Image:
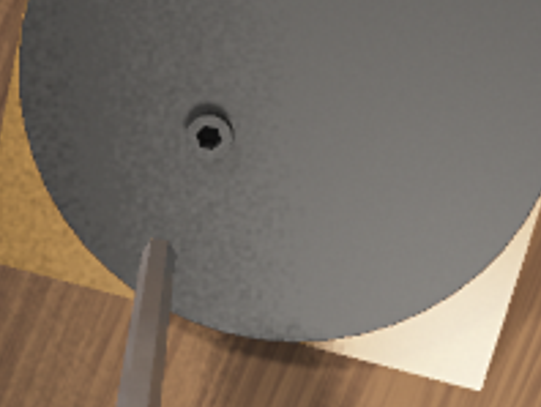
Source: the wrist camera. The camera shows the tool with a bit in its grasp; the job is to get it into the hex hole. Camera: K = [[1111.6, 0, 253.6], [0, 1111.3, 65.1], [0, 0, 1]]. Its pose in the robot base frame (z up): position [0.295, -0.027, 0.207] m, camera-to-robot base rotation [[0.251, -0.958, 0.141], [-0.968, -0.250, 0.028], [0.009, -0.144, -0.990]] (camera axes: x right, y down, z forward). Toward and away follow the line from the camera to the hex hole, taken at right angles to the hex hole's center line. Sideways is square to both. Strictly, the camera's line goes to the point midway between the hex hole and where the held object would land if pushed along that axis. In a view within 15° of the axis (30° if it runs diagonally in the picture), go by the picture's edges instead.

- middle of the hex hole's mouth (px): (208, 137)
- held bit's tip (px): (159, 252)
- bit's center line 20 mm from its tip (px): (148, 332)
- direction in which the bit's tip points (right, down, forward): [-0.03, -0.26, 0.97]
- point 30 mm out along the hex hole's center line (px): (181, 199)
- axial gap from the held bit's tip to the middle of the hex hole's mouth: 48 mm
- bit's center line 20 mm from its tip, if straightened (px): (127, 325)
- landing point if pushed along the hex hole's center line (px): (208, 138)

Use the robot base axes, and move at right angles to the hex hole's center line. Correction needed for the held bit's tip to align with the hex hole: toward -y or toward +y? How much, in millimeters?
0 mm

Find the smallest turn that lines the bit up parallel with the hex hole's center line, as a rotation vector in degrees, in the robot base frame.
[-6, 0, -2]

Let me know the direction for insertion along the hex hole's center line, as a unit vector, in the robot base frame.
[0.37, 0.00, -0.93]

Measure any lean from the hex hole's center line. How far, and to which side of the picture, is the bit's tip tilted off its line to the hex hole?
6.6° to the left

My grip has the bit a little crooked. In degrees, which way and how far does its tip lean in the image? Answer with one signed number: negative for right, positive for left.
6.6°
